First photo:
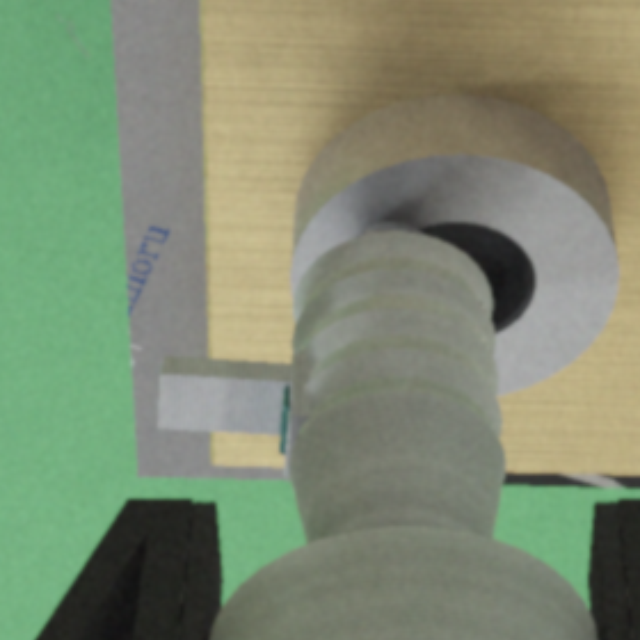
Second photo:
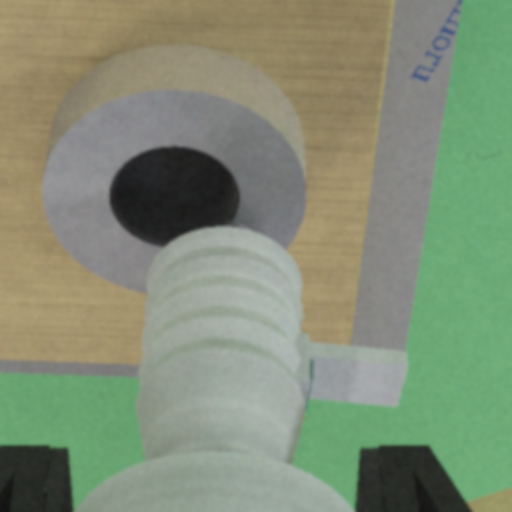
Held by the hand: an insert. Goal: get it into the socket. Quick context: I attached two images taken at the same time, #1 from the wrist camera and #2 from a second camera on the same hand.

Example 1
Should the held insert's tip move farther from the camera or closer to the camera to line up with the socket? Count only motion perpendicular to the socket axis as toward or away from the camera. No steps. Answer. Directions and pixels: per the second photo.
closer
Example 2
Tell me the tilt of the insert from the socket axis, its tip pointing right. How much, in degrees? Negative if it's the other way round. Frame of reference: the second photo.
1
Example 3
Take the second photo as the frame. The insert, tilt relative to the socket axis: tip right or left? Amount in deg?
1 deg right
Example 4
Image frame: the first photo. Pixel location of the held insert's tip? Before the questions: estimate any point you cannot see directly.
[390, 251]
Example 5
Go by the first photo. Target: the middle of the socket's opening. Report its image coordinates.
[454, 284]
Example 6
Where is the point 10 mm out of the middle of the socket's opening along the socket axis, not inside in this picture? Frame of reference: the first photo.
[458, 384]
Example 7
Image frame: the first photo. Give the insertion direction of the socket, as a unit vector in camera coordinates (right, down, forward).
[-0.01, -0.63, 0.78]
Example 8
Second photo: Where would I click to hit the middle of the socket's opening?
[174, 198]
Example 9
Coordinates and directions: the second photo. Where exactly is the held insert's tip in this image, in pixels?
[225, 243]
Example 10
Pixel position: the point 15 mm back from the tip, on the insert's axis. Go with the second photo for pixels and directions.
[221, 364]
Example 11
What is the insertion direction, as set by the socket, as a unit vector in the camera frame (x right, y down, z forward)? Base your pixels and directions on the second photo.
[0.01, -0.63, 0.78]
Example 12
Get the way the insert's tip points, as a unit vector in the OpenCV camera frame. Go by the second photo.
[0.03, -0.63, 0.78]
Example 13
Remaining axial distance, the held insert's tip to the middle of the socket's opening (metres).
0.0012 m
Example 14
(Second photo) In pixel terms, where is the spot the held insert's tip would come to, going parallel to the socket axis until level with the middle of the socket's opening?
[225, 234]
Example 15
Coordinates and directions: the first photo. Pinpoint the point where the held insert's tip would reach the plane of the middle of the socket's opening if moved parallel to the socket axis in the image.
[390, 239]
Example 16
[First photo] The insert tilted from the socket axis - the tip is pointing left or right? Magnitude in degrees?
1 deg left
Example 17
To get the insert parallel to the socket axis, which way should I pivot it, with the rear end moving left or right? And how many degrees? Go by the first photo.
1 deg left
